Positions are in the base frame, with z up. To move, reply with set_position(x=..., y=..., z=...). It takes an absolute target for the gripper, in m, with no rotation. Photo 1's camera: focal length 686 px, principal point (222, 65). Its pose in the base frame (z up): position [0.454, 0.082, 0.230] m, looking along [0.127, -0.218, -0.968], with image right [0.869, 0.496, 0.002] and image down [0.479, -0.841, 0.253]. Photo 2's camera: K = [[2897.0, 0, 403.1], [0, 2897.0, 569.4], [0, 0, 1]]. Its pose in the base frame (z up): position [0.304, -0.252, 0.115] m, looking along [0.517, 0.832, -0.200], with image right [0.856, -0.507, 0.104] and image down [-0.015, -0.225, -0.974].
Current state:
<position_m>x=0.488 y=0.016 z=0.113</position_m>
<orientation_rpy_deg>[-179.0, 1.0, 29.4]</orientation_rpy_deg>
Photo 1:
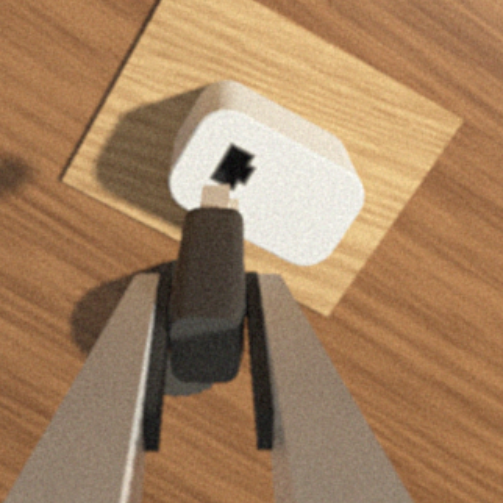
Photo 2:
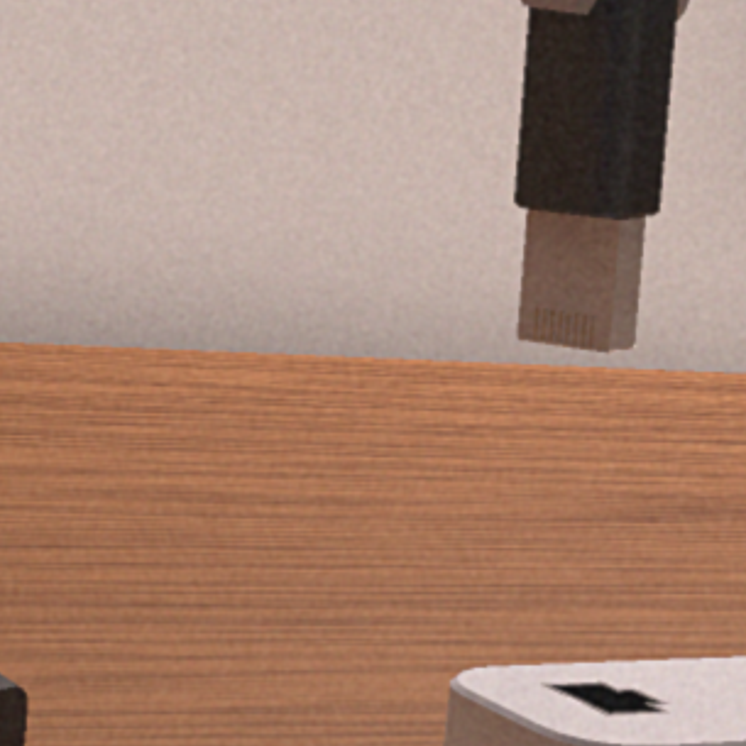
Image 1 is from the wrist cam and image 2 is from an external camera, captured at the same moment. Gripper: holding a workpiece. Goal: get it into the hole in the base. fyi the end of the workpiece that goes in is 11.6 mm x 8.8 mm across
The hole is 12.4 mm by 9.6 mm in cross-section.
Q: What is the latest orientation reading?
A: [-179.0, 1.0, 29.4]

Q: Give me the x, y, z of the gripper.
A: x=0.488 y=0.016 z=0.113

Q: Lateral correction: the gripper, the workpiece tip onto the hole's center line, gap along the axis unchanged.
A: set_position(x=0.495, y=0.012, z=0.113)

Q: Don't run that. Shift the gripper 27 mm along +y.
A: set_position(x=0.488, y=0.043, z=0.113)
